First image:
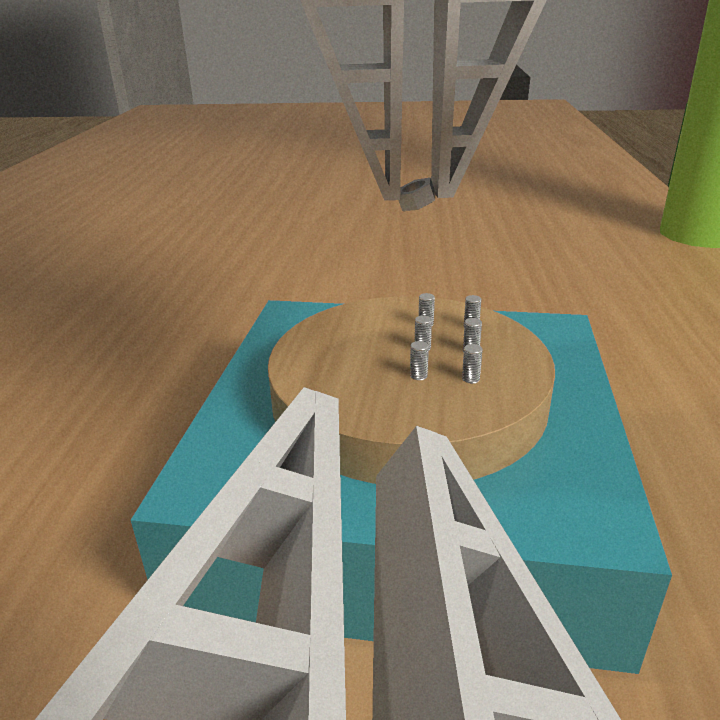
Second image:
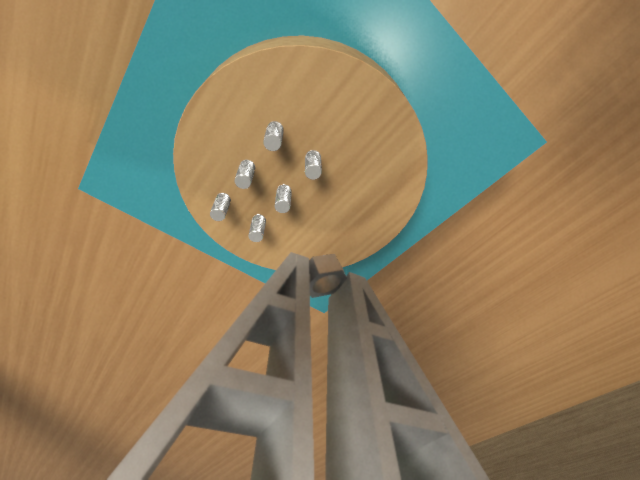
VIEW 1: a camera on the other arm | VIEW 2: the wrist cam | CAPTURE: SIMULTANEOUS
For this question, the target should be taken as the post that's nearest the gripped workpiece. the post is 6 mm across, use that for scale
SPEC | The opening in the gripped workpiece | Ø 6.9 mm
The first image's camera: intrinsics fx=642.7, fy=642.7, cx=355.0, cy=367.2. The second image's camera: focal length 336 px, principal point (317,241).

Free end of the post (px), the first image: (419,345)
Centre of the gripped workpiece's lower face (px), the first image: (419,203)
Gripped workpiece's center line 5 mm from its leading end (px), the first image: (413,186)
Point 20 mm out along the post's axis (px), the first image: (421,288)
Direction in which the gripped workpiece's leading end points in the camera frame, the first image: [0.37, 0.79, 0.49]
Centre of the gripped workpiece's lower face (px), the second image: (319,267)
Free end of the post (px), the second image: (313,172)
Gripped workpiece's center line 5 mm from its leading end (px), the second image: (326,284)
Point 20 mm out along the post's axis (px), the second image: (313,205)
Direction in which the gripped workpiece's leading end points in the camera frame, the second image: [-0.32, -0.73, 0.61]
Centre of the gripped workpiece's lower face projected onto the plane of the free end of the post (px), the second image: (317,172)
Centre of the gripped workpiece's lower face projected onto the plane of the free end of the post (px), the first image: (415,346)
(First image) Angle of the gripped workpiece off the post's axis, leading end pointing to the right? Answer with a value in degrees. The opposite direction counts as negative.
20
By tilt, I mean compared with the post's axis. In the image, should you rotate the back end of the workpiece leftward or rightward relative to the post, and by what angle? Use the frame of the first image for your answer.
Rightward, 20°
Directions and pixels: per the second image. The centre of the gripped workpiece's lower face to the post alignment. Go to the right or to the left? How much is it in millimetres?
Left, 1.6 mm
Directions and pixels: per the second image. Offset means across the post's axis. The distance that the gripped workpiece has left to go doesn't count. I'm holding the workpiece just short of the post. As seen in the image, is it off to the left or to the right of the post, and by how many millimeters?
To the right, 1.6 mm
